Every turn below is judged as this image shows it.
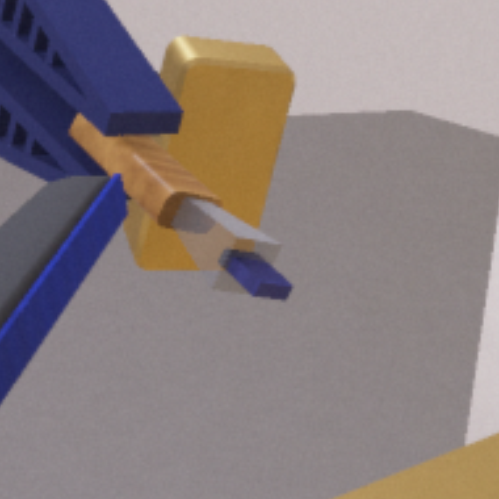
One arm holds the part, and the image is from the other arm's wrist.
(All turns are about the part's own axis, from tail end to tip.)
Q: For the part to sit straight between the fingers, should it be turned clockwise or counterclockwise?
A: counterclockwise
